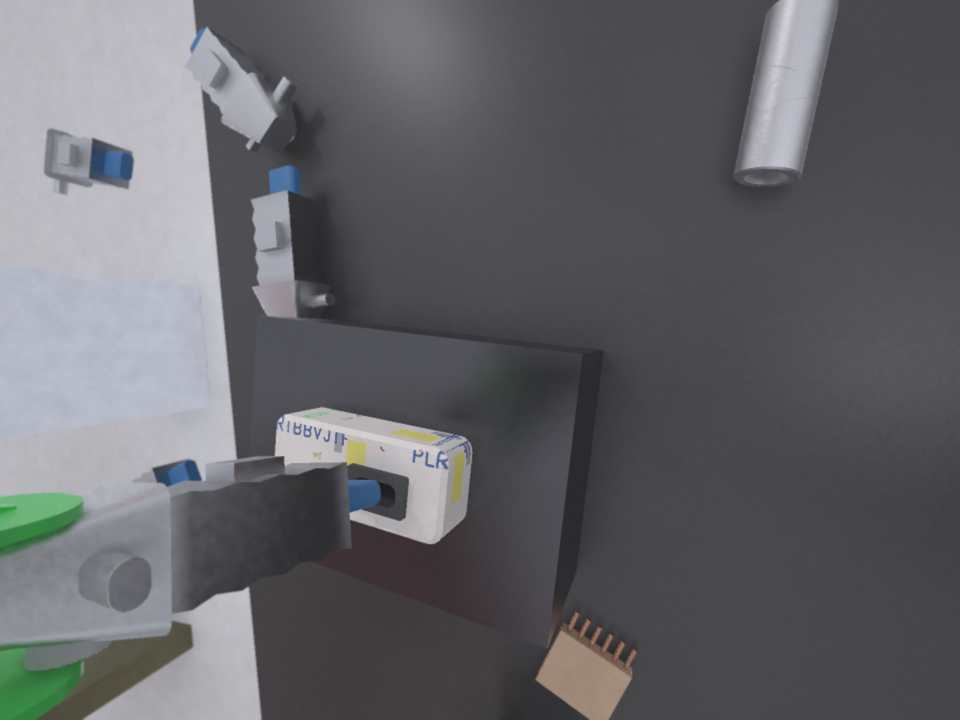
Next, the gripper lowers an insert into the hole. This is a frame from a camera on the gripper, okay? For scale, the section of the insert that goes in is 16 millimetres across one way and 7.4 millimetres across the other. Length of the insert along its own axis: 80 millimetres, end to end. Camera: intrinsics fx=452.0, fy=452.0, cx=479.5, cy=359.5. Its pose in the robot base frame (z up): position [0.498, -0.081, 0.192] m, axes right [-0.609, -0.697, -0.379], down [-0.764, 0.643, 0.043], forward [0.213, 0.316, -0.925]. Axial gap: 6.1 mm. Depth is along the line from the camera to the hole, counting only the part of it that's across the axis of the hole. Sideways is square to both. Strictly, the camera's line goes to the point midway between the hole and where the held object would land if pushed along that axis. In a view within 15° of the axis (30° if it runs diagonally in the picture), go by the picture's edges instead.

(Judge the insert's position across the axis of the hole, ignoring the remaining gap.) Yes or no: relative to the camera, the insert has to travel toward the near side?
No

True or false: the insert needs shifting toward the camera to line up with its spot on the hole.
False

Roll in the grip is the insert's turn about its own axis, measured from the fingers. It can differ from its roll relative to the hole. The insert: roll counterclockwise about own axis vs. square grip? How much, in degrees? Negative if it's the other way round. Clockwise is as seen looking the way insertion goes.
8

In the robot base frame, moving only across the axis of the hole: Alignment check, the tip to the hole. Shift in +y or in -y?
+y

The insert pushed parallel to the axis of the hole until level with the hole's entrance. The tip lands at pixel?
[374, 485]

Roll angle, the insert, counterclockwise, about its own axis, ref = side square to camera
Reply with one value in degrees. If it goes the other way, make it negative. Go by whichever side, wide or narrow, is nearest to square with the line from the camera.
-11

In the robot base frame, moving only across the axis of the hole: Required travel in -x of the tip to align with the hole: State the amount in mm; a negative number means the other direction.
1

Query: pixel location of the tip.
[362, 491]

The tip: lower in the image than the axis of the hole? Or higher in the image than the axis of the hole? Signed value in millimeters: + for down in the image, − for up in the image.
-2

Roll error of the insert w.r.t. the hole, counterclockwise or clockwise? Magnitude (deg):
counterclockwise, 15 degrees

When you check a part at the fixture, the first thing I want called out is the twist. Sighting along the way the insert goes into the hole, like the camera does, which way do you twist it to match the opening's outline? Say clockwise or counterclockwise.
clockwise

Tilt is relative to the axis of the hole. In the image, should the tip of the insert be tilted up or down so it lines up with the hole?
up

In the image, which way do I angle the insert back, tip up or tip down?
Tip up

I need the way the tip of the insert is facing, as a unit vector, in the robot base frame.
[-0.18, -0.08, -0.98]

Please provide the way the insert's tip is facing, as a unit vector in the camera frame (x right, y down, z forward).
[0.54, 0.04, 0.84]

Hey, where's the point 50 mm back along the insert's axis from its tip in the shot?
[183, 538]

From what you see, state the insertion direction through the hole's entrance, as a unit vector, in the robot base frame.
[0.00, 0.00, -1.00]

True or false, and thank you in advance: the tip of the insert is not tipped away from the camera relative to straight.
True

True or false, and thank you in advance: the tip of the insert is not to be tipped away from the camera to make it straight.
False

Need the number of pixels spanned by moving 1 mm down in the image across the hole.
3.2

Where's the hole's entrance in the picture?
[373, 492]
